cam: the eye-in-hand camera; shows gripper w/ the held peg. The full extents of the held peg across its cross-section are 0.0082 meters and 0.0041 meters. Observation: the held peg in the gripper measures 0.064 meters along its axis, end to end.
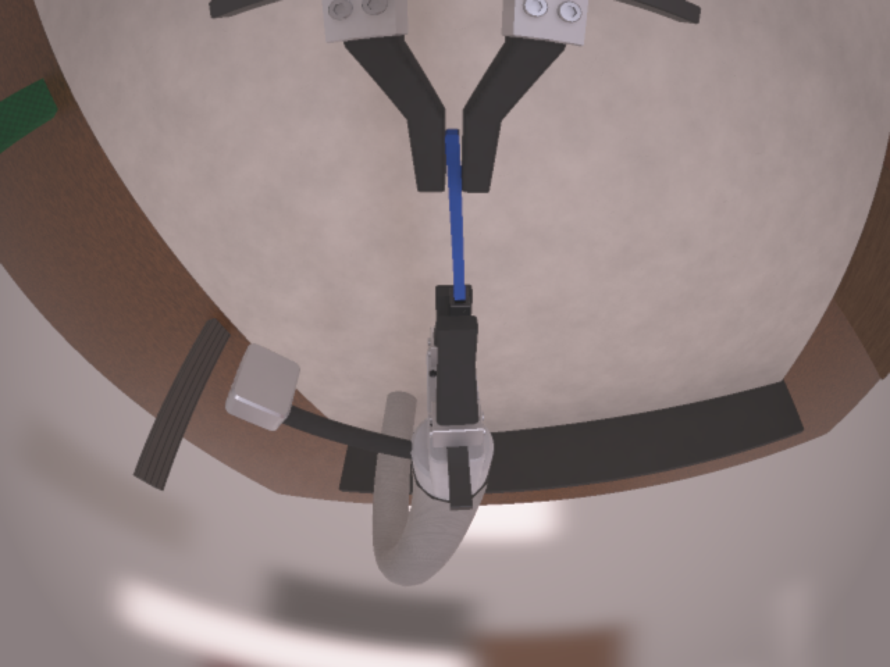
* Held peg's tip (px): [459, 293]
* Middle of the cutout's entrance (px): [459, 296]
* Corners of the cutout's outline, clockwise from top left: [453, 289], [464, 289], [465, 303], [454, 303]
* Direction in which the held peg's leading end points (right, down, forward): [0.06, 0.66, 0.75]
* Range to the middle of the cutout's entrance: 14.4 cm
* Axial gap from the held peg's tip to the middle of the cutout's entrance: 4 mm
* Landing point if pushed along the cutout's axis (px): [459, 301]

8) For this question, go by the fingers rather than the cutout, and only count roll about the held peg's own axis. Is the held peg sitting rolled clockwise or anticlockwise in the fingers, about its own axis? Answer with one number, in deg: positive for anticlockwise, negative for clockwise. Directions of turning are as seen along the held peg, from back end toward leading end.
0

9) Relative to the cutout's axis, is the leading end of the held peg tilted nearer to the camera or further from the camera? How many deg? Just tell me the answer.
0°

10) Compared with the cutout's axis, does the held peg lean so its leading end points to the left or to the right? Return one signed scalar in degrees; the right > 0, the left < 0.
3

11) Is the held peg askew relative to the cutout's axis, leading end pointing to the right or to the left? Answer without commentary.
Right

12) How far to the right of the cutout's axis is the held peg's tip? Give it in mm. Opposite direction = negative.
0

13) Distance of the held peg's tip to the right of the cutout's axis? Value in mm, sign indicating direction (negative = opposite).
0

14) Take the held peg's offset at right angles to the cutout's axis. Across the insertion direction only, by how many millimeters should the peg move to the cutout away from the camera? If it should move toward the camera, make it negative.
+3 mm

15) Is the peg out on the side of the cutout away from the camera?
No

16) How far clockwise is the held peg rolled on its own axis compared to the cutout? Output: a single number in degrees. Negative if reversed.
4
